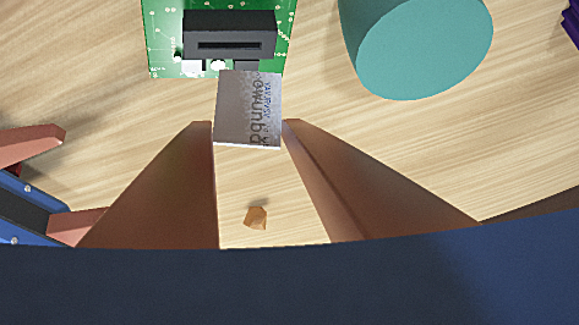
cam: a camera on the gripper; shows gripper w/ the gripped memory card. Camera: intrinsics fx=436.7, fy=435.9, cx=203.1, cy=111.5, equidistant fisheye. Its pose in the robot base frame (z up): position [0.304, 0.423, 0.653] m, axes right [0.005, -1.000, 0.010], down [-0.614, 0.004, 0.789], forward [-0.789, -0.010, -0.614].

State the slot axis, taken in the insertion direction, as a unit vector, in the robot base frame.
[0.00, 0.00, -1.00]
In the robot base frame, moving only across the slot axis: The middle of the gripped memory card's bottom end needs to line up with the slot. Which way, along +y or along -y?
+y
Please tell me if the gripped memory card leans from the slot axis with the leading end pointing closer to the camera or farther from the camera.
closer
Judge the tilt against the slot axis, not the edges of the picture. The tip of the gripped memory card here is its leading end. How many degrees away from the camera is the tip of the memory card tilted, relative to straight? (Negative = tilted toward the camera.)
-6°
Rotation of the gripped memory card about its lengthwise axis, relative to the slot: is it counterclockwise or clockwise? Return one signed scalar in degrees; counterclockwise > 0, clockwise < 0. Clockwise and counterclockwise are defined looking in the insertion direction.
1
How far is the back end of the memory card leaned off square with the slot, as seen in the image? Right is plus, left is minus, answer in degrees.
-7°
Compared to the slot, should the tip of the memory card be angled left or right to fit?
Left.
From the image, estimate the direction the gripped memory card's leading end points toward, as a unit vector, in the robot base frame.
[0.11, -0.11, -0.99]
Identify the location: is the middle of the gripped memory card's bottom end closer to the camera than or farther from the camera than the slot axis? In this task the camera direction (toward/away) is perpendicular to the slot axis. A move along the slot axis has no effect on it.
farther
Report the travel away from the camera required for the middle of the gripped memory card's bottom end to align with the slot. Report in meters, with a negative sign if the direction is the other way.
-0.0011
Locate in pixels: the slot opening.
(229, 45)
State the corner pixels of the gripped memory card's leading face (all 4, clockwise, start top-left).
(219, 68), (281, 73), (281, 76), (219, 71)
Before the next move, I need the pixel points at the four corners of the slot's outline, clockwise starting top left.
(199, 43), (260, 43), (259, 48), (199, 48)
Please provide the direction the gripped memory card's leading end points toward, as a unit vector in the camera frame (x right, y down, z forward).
[0.10, -0.85, 0.52]
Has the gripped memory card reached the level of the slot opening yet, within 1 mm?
no
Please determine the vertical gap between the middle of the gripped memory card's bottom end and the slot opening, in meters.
0.0147
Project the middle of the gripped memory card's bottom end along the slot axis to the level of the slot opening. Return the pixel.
(247, 46)
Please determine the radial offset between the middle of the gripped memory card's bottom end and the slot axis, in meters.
0.0074
